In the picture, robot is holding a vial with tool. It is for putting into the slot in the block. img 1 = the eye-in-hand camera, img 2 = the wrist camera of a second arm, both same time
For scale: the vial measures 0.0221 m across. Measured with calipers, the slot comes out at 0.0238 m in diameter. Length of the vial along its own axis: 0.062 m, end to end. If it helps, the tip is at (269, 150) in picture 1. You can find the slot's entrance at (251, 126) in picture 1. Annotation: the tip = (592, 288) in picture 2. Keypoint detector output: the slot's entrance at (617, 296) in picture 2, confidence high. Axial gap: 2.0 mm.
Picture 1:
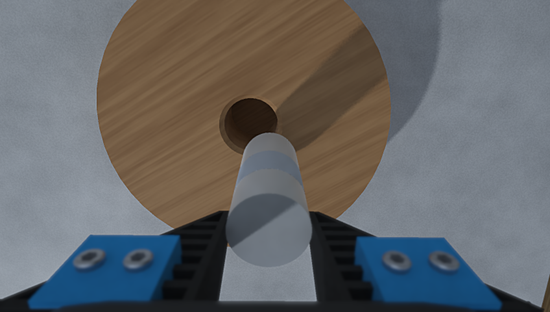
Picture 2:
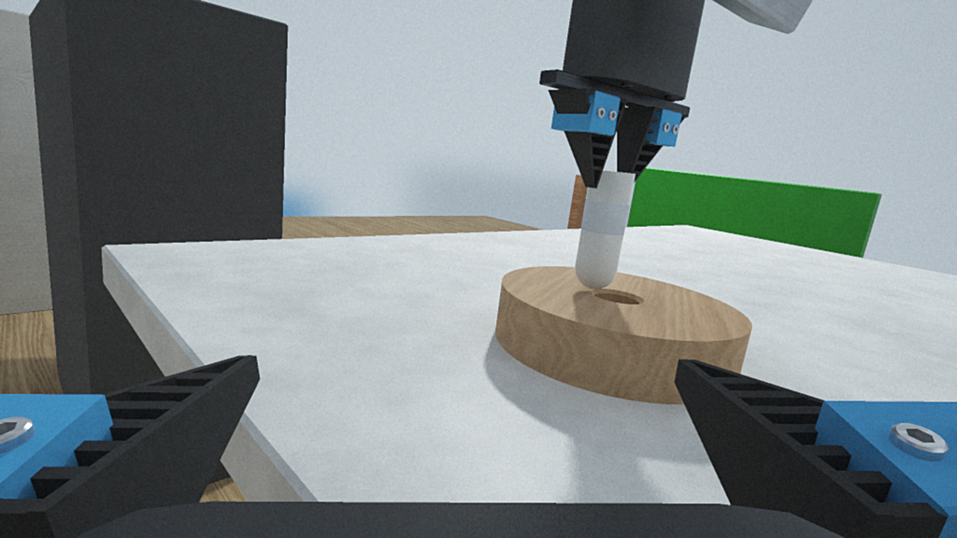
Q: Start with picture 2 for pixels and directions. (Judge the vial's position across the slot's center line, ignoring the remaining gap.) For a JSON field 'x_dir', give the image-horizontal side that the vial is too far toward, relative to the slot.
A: left
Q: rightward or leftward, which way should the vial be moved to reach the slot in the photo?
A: rightward
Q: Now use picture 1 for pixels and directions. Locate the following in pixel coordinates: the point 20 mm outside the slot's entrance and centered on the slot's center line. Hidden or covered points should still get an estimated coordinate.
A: (247, 140)
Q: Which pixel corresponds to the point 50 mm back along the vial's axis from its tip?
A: (269, 208)
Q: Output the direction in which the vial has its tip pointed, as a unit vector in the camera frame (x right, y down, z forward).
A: [-0.01, -0.35, 0.94]
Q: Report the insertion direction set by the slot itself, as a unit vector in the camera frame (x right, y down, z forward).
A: [-0.01, -0.35, 0.94]
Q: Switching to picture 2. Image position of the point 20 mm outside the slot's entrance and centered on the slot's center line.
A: (624, 259)
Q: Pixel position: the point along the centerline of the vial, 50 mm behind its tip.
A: (608, 194)
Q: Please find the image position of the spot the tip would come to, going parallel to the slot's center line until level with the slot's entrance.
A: (591, 291)
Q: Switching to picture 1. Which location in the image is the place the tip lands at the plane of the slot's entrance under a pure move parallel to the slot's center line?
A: (269, 149)
